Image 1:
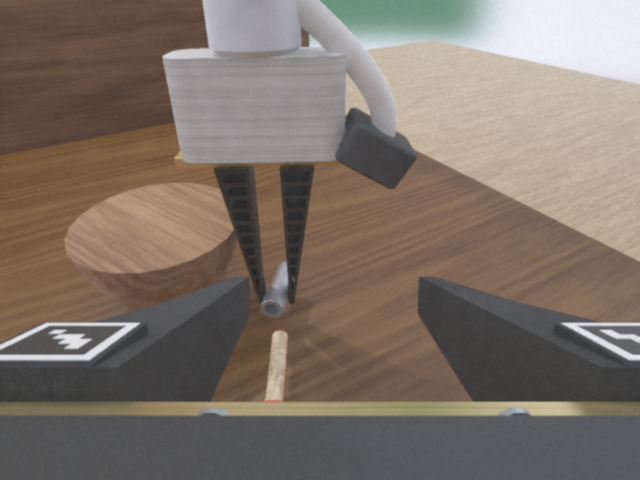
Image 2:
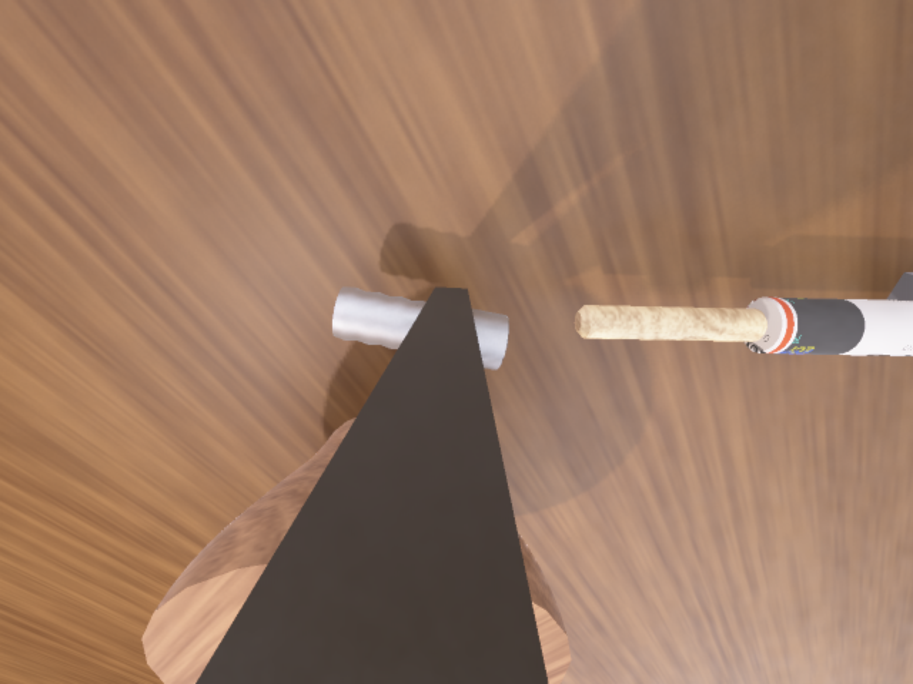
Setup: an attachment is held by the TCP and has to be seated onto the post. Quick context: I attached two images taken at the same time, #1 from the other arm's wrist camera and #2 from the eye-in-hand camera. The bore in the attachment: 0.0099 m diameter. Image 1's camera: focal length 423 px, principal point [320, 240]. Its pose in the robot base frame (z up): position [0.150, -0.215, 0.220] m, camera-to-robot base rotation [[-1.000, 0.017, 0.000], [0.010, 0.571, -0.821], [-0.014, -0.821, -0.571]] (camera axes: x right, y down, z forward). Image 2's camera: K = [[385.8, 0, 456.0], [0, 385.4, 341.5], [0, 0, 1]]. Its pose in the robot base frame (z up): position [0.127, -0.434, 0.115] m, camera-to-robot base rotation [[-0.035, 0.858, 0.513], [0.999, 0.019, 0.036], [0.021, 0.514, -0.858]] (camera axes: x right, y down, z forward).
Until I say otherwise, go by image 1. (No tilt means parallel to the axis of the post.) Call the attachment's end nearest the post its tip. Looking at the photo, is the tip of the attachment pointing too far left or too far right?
It's pointing too far left.
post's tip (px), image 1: [280, 333]
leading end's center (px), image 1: [271, 309]
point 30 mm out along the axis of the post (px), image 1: [283, 300]
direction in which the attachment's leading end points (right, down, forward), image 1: [-0.17, 0.55, -0.82]
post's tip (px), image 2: [577, 321]
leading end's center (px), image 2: [501, 342]
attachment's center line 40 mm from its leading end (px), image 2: [357, 315]
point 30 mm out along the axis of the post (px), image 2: [468, 319]
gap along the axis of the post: 20.5 mm
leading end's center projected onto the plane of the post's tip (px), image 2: [573, 344]
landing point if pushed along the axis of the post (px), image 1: [269, 333]
